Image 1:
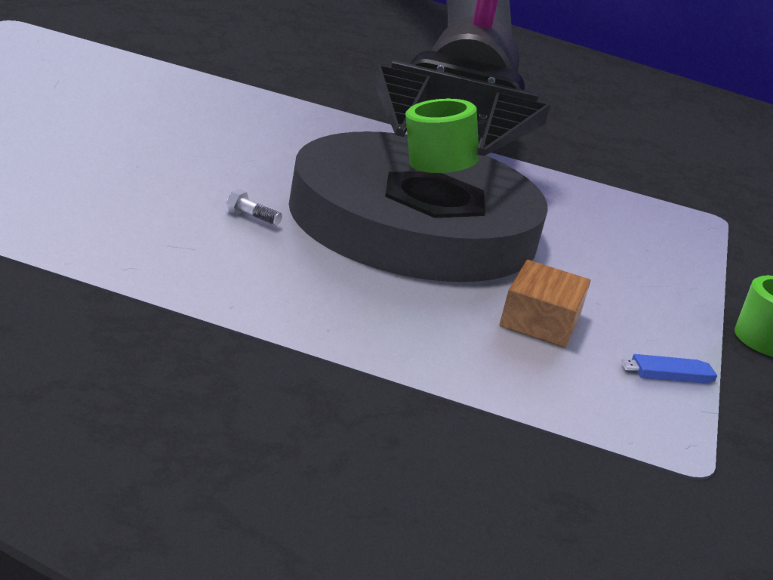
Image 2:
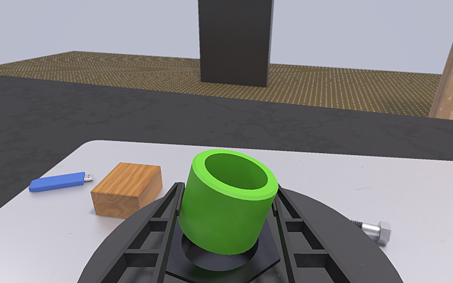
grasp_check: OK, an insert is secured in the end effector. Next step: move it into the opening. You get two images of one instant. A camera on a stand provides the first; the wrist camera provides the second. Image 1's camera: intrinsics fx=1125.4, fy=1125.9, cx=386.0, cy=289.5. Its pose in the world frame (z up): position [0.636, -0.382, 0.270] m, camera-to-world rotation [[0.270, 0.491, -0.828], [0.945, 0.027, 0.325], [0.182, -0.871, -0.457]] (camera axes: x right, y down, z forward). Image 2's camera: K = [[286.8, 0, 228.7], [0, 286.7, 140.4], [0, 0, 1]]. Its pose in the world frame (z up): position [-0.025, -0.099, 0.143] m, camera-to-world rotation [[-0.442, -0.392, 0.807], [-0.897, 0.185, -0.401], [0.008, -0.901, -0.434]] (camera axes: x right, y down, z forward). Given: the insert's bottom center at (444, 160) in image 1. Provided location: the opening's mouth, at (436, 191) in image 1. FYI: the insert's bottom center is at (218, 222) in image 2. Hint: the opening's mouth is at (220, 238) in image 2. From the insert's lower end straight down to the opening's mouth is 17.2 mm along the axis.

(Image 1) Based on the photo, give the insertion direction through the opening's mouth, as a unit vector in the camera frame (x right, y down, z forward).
[-0.18, 0.87, 0.46]
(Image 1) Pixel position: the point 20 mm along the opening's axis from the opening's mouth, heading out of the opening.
(443, 159)
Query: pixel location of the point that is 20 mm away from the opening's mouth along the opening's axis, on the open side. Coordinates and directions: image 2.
(219, 208)
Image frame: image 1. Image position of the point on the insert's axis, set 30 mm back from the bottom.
(440, 109)
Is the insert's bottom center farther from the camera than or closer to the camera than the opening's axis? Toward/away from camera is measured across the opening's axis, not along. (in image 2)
Closer
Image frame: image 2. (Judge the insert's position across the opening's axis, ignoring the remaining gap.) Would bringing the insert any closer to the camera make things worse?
Yes
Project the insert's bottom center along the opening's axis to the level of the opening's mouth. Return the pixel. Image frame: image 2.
(219, 248)
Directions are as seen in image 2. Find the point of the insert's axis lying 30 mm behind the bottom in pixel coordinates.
(236, 170)
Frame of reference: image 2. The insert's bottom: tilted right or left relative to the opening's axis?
Left
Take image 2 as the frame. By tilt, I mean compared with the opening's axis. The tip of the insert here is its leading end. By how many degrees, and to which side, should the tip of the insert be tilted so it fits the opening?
16° to the right
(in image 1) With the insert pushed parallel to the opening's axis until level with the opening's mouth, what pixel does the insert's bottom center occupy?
(438, 187)
